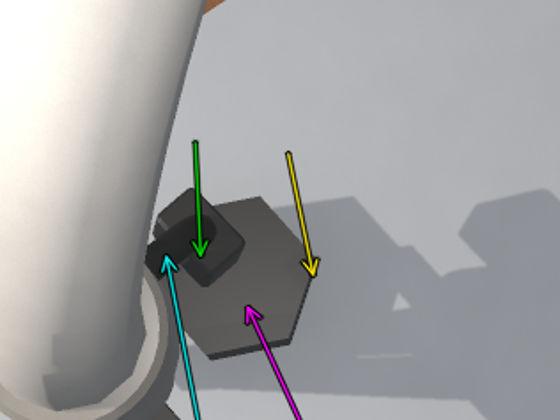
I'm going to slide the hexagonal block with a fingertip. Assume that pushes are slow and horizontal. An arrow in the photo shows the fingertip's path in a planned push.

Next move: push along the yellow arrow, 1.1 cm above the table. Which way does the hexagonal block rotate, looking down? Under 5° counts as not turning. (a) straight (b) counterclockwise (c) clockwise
c
